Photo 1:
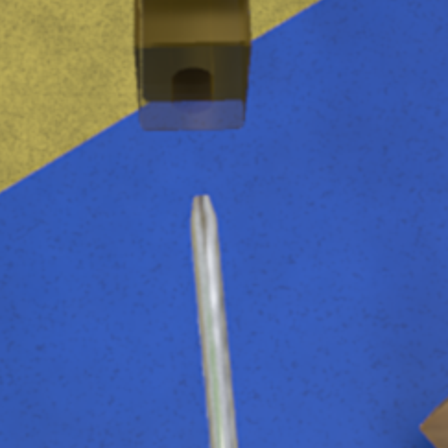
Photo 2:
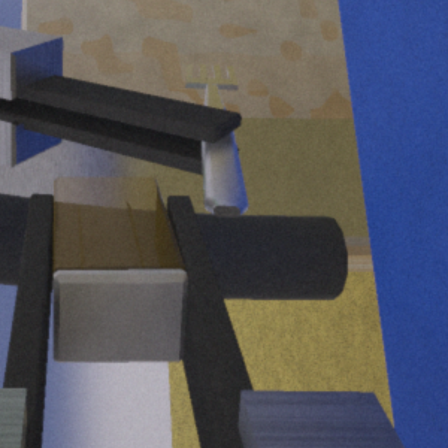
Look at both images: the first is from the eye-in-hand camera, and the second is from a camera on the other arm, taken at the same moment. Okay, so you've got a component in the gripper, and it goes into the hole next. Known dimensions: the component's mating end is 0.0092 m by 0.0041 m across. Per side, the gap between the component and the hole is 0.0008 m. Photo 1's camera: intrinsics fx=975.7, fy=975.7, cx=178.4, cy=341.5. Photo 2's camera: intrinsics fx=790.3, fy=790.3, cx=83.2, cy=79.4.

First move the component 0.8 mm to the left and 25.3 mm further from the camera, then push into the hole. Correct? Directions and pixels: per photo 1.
Not yet. That move goes the wrong way. Swing the component's rear end 3° to the left and 10° nearer to the camera, pivoting on its leading end. Shift the component 0.8 mm to the left and 25.3 mm nearer to the camera. Then push it straight in.
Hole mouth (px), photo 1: (192, 91)
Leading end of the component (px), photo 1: (201, 201)
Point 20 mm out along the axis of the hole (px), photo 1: (196, 222)
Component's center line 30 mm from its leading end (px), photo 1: (218, 386)
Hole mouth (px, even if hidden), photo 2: (104, 212)
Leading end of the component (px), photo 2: (227, 211)
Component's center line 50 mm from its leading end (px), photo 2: (218, 143)
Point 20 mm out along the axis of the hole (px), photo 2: (99, 173)
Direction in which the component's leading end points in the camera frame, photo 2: [-0.13, 0.20, -0.97]
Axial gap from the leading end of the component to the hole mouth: 3.4 mm
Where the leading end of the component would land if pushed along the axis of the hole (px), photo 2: (230, 218)
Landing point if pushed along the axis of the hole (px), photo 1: (200, 182)
